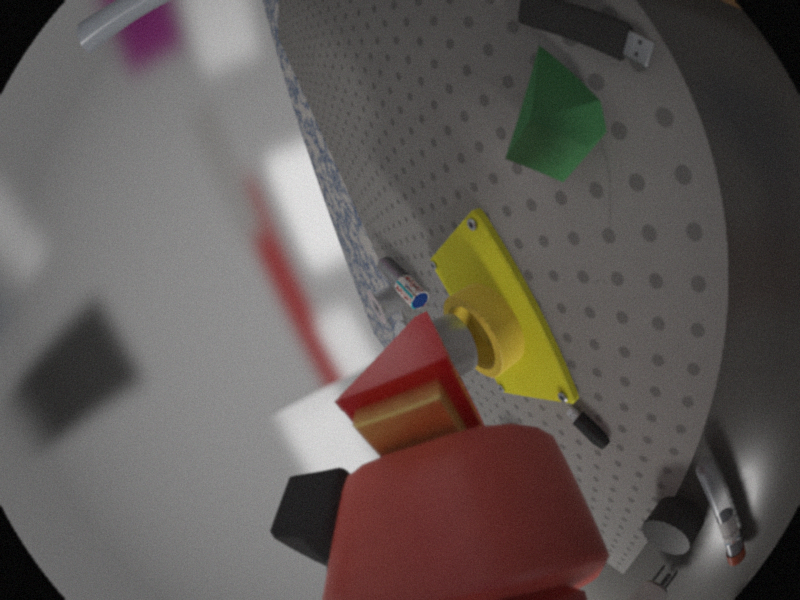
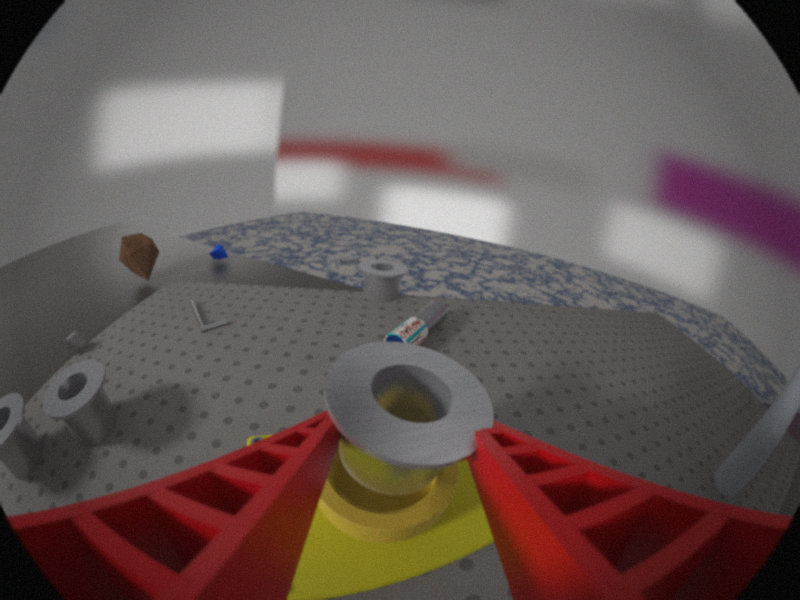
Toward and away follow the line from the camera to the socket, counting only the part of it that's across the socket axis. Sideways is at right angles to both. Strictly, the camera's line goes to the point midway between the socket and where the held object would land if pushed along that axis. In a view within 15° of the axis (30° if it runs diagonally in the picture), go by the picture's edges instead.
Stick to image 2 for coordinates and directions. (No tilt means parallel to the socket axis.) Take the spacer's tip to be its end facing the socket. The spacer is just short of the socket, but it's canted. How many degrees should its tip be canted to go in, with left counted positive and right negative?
-8°
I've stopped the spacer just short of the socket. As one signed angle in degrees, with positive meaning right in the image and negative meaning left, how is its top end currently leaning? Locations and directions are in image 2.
8°
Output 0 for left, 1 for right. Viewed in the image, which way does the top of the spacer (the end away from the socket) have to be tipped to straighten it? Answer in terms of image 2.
0
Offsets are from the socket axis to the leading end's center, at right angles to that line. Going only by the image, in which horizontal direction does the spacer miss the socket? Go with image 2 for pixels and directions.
Rightward
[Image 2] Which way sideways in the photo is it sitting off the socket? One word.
right
